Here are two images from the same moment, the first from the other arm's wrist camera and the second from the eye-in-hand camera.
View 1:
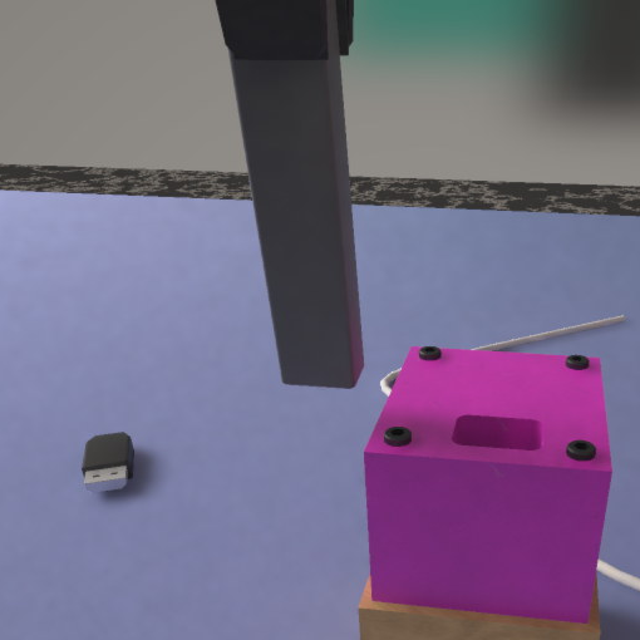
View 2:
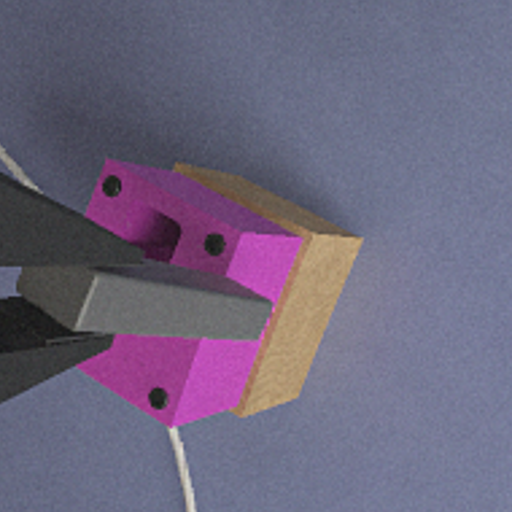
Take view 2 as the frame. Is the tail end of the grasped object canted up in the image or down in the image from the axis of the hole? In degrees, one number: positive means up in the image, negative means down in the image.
6
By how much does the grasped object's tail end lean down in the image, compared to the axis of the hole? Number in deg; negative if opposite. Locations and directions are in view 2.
-6
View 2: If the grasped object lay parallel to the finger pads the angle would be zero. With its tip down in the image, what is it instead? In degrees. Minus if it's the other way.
6
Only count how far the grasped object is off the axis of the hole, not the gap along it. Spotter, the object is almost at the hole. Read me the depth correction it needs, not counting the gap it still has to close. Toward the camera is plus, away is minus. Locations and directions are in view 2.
-31.0 mm
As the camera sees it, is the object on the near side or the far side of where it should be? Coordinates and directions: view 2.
the near side
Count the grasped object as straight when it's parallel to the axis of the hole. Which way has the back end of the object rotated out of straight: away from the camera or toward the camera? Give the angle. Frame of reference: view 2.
Toward the camera, 3°
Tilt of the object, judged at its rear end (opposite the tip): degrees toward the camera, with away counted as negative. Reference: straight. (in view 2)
3°
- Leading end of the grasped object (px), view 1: (323, 375)
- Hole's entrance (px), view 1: (498, 431)
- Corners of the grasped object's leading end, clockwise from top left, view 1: (296, 361), (362, 366), (352, 389), (283, 384)
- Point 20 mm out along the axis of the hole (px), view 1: (504, 335)
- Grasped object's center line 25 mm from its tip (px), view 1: (309, 252)
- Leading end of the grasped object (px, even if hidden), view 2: (240, 308)
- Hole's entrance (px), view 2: (149, 235)
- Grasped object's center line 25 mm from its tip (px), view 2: (189, 301)
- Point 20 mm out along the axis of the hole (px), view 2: (103, 231)
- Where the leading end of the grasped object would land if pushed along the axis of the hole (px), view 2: (257, 307)
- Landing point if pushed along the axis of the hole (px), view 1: (327, 413)
